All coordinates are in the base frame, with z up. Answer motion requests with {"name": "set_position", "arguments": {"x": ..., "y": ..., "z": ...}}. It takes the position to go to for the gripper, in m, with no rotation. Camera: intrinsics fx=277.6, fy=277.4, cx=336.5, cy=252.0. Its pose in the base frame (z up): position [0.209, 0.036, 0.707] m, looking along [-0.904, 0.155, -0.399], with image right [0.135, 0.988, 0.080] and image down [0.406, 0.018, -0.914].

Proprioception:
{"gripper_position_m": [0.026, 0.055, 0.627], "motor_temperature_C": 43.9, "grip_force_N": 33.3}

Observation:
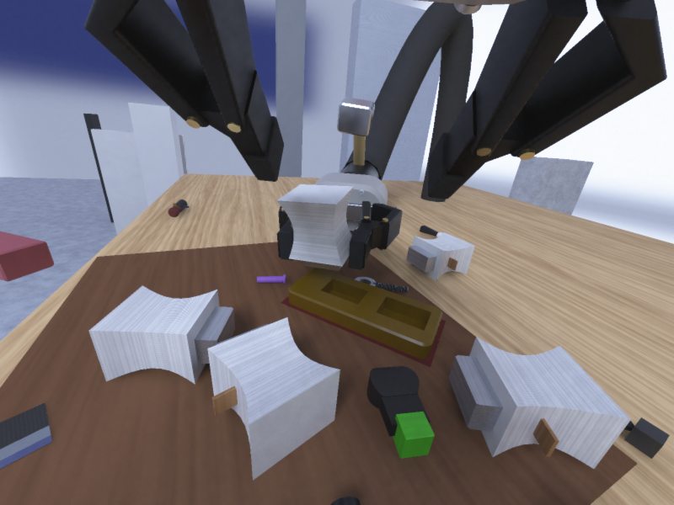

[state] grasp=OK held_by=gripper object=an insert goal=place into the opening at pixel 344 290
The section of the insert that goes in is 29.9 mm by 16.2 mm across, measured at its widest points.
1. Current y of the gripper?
0.055 m
